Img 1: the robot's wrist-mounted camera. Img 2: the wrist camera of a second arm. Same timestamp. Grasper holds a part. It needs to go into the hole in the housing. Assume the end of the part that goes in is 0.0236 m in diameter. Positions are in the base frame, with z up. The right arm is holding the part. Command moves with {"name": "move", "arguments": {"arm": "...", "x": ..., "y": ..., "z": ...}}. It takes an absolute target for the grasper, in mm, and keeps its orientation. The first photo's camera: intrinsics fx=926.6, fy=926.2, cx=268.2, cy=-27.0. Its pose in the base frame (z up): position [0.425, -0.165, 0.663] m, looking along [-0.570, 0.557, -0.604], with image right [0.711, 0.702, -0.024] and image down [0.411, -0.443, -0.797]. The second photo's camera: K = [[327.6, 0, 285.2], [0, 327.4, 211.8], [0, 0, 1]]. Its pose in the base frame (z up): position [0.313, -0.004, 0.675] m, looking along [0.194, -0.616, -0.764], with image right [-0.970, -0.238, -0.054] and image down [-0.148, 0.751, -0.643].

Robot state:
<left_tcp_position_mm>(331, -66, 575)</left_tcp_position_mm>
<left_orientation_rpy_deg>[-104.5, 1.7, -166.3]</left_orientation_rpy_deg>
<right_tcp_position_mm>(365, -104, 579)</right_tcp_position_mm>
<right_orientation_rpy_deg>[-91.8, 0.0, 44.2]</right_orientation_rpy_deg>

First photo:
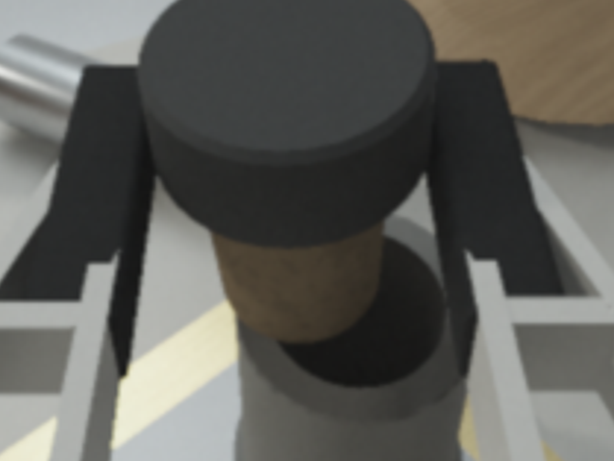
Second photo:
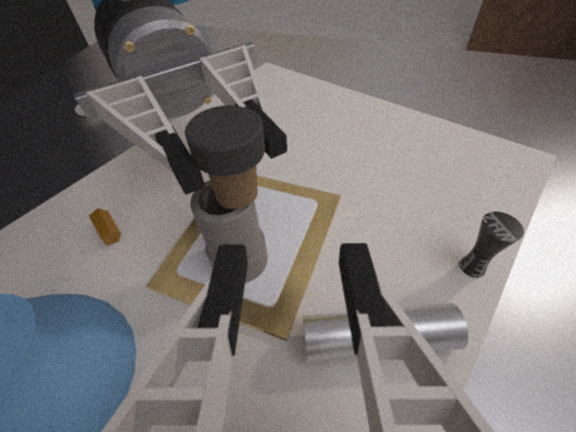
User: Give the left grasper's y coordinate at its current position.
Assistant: -66
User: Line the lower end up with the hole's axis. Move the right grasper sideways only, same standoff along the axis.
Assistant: {"name": "move", "arguments": {"arm": "right", "x": 373, "y": -101, "z": 579}}
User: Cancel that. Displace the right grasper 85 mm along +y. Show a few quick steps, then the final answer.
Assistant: Now at (365, -104, 579)
Move by (0, 85, 0)
x: 365 + 0 = 365
y: -104 + 85 = -19
z: 579 + 0 = 579
So: {"name": "move", "arguments": {"arm": "right", "x": 365, "y": -19, "z": 579}}
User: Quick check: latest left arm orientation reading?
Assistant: [-104.5, 1.7, -166.3]
